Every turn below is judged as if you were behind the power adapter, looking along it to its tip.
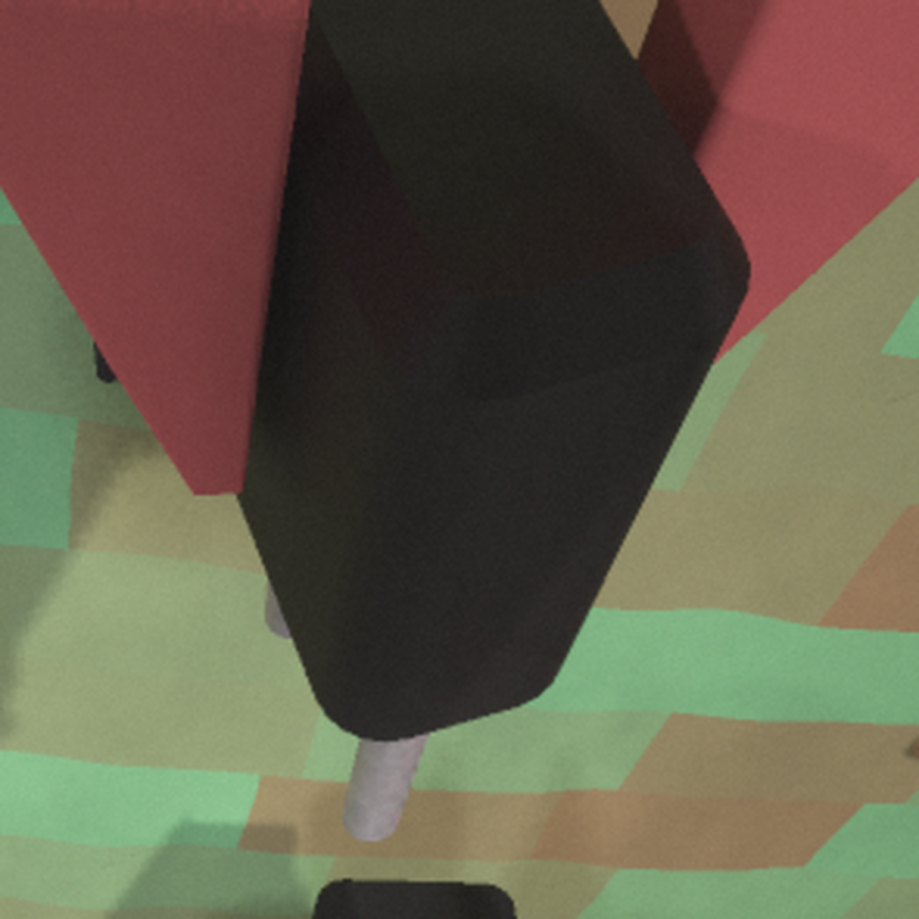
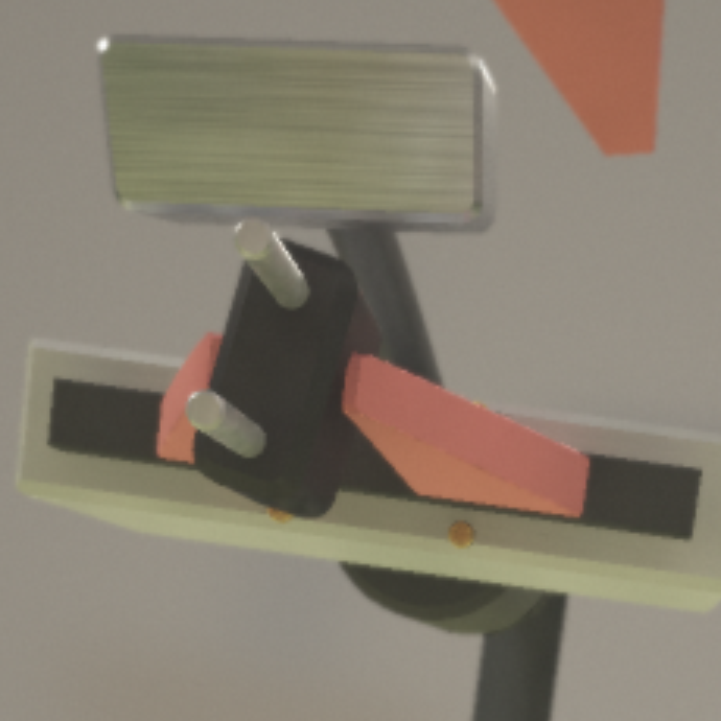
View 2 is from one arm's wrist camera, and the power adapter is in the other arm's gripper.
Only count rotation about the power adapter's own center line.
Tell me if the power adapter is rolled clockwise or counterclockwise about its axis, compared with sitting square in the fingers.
Counterclockwise
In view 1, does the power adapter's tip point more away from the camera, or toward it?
Away
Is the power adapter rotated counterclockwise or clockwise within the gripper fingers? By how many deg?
Counterclockwise, 10°
